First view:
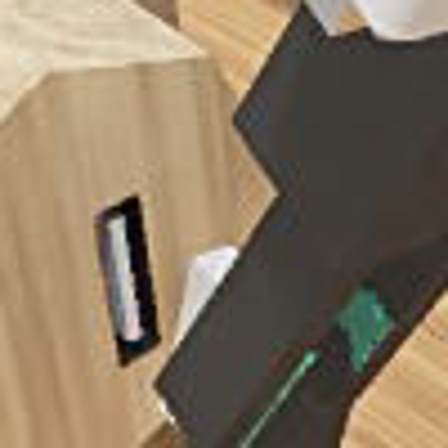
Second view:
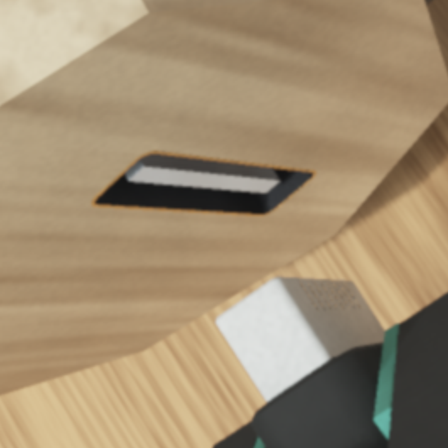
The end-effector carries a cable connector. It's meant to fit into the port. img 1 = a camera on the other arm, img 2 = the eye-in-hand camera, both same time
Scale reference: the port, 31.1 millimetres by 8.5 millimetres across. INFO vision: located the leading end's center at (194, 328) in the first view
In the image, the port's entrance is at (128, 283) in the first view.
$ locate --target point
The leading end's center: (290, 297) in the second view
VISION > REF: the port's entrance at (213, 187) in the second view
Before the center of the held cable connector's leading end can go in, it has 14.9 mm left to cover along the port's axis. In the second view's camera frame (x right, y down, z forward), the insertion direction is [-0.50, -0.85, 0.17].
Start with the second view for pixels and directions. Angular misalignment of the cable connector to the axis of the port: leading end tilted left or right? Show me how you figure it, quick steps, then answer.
Leading end at (290, 297)
10 mm back along its center line: (341, 377)
If it were straight, that would be at (336, 378)
The difference has a component of 4.8 px right
At about 9.63 px/mm, that's 4.8 / 9.63 = 0.5 mm
Its back end leans asin(0.5 / 10) = 3° that way, so its leading end points left
Answer: Left

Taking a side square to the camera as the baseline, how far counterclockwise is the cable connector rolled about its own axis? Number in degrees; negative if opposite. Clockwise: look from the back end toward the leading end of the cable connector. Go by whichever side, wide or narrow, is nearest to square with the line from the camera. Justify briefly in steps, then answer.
Across its leading end, its midline runs from (260, 318) to (319, 277)
Square to the camera, that would run from (258, 317) to (321, 278)
So it's rolled about 14° counterclockwise
Answer: +14

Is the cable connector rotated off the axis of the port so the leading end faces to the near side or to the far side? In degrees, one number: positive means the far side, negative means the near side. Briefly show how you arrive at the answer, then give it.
Leading end at (290, 297)
10 mm back along its center line: (341, 377)
If it were straight, that would be at (336, 378)
The difference has a component of 2.6 px to the far side
At about 2.02 px/mm, that's 2.6 / 2.02 = 1.3 mm
Its back end leans asin(1.3 / 10) = 7° that way, so its leading end points to the near side
Answer: -7

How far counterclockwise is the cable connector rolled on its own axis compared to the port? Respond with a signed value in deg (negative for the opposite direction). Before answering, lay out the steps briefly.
Across its leading end, its midline runs from (260, 318) to (319, 277)
Matched to the port, that would run from (264, 317) to (316, 277)
So it's rolled about 14° clockwise
Answer: -14

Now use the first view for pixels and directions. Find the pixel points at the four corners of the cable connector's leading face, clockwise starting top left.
(192, 256), (232, 242), (195, 395), (157, 410)

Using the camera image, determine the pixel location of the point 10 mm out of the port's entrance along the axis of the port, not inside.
(168, 314)

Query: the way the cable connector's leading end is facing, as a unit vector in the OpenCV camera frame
[-0.63, -0.65, 0.42]

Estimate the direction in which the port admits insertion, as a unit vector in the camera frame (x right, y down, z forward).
[-0.64, -0.56, 0.53]

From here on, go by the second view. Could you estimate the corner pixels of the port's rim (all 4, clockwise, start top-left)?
(89, 204), (145, 152), (317, 172), (267, 214)

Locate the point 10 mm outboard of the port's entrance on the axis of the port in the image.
(258, 264)

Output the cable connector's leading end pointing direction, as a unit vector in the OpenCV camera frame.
[-0.54, -0.84, 0.04]

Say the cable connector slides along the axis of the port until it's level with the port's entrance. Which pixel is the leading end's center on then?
(222, 181)

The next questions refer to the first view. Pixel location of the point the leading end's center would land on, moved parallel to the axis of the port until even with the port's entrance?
(134, 282)

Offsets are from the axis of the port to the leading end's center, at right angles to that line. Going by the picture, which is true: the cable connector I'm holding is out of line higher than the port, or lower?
higher
